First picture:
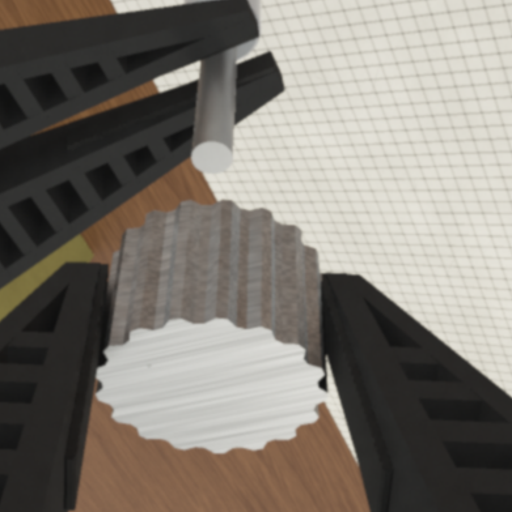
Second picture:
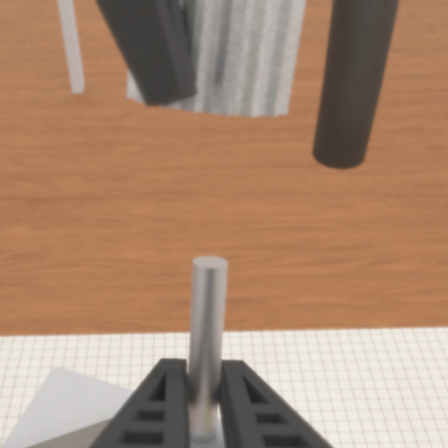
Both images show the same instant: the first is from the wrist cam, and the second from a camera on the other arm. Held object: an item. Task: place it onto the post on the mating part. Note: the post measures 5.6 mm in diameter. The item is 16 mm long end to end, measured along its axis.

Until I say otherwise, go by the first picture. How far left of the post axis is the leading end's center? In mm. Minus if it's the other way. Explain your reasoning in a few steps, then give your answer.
Leading end at [216, 272], post at [212, 158]
Gap along the axis ≈ 24.1 mm
Pushed straight on, it lands at [222, 144]
Its miss has a component of 10.0 px right
Scale that way ≈ 7.42 px/mm
Offset = 10.0 / 7.42 = 1.3 mm
=> -1.3

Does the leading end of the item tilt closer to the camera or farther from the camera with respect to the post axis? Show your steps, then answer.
If it were straight, the item would be seen about 45° from end-on
It's seen about 50° from end-on
Its back end leans 50 - 45 = 5° farther from the camera, so its leading end points closer to the camera
=> closer

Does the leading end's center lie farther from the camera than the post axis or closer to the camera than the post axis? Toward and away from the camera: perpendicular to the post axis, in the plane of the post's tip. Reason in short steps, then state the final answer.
The first picture: leading end at [216, 272], post at [212, 158]
The second picture: leading end at [206, 103], post at [210, 261]
Let g be the gap along the axis, d the offset away from the first picture's camera, and s the offset to the right in the first picture
s ≈ 1.3 mm
In the first picture it looks 13.1 mm out along the axis: 0.62 g + 0.78 d - 0.01 s = 13.1
In the second picture it looks 23.4 mm out along the axis: 0.94 g - 0.13 d + 0.31 s = 23.4
Solving: g = 24.1 mm, d = -2.4 mm
=> closer
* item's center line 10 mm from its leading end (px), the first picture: [212, 344]
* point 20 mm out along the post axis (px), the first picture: [205, 262]
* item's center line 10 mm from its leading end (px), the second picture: [214, 29]
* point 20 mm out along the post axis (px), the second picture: [217, 133]
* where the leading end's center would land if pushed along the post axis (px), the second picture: [199, 256]

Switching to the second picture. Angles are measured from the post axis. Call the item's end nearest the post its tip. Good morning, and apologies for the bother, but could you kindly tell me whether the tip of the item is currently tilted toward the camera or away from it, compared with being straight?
Away

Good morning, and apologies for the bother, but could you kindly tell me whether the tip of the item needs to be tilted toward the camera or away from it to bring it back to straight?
Toward

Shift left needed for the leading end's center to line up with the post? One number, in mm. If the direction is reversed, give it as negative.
-1.8
